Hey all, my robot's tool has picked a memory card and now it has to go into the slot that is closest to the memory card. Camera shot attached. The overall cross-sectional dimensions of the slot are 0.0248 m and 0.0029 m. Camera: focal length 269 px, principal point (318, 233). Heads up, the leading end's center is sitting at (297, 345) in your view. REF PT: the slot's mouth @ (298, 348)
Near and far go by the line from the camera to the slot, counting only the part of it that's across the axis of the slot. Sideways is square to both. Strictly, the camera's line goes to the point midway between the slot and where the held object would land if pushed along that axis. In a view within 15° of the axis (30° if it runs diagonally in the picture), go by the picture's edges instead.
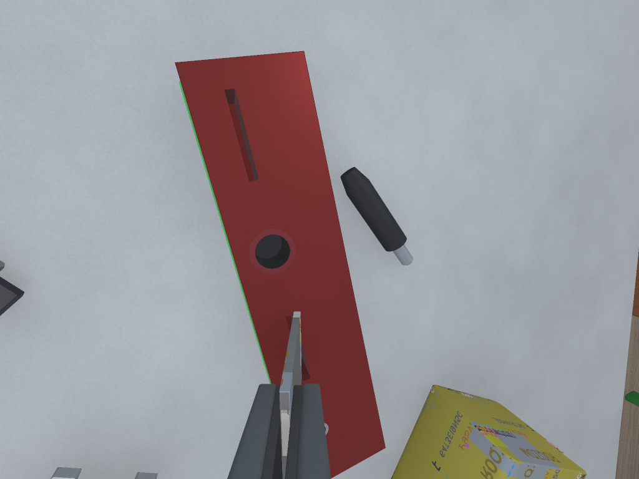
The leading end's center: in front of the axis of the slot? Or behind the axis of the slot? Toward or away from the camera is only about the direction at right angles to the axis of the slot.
in front
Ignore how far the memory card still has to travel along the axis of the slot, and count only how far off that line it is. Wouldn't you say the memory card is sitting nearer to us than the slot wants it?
Yes
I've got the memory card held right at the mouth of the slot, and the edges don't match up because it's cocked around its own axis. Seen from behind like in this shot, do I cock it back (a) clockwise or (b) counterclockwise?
b
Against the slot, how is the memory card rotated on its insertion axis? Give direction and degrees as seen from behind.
Clockwise 12°
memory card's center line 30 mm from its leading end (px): (287, 432)
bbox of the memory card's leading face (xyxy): [293, 311, 301, 377]
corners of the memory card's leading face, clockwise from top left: (293, 311), (300, 311), (301, 377), (295, 377)
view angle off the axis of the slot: 34°
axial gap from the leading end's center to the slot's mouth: 2 mm
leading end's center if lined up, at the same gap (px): (300, 352)
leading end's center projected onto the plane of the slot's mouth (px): (296, 341)
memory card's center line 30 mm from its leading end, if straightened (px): (331, 418)
